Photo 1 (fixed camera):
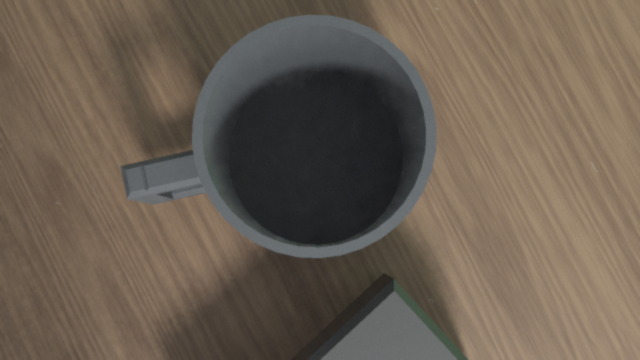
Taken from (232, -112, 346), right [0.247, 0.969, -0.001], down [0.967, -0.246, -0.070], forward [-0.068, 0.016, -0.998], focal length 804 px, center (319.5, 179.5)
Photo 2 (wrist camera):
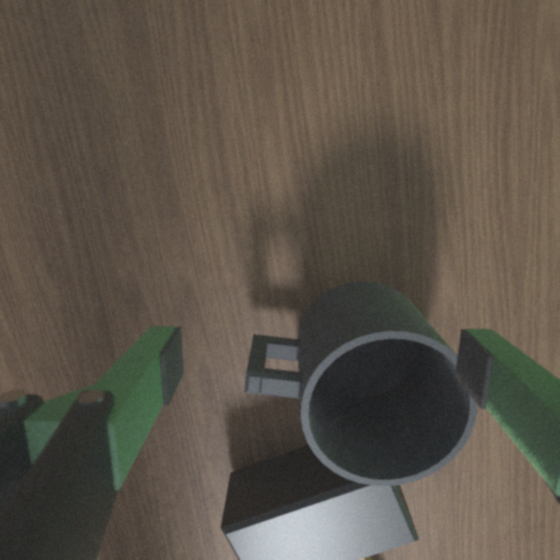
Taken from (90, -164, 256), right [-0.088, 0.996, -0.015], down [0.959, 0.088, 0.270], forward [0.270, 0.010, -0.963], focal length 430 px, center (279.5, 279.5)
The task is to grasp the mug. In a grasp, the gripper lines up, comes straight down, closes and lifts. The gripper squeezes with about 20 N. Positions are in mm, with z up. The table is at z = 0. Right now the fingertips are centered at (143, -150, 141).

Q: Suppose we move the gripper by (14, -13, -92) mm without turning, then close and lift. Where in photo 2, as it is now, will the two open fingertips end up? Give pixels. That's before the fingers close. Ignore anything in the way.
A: (199, 296) and (357, 297)

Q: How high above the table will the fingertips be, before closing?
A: 49 mm

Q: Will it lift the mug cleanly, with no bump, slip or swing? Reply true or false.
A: false
